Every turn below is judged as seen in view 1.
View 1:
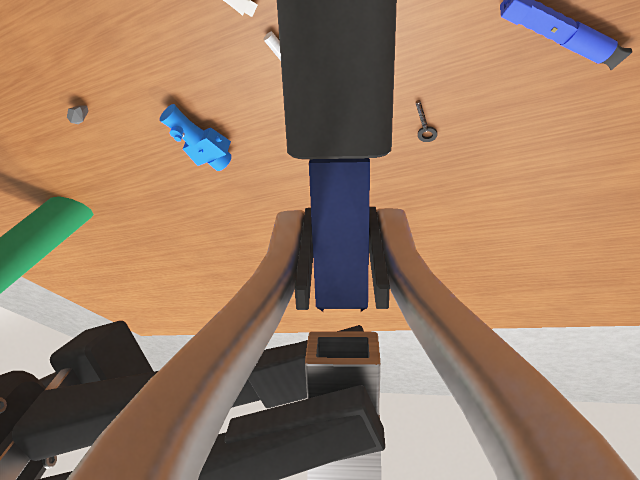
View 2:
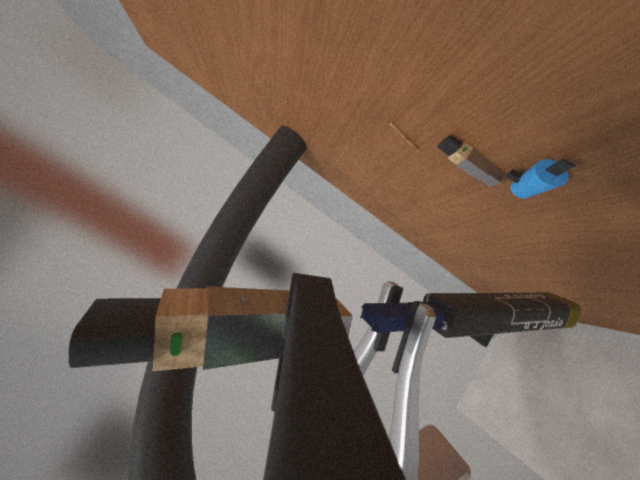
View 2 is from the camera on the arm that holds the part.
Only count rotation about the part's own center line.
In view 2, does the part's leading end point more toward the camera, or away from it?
away
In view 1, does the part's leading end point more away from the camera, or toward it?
toward
